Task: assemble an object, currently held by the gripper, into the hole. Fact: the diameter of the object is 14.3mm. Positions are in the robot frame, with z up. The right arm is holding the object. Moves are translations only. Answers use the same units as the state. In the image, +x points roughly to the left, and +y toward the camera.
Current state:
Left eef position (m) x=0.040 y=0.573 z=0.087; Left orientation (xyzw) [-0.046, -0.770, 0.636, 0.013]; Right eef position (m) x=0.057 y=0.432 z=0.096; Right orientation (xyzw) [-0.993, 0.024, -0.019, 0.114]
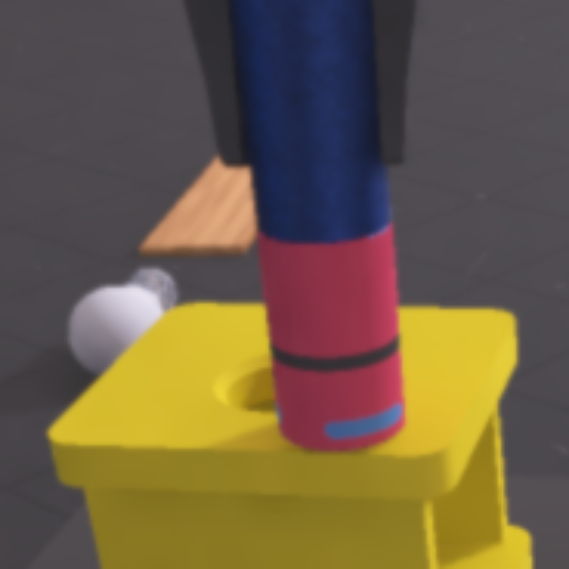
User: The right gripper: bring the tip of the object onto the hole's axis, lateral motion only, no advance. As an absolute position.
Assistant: x=0.064 y=0.417 z=0.096
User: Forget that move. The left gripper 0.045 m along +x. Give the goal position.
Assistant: x=0.085 y=0.573 z=0.087
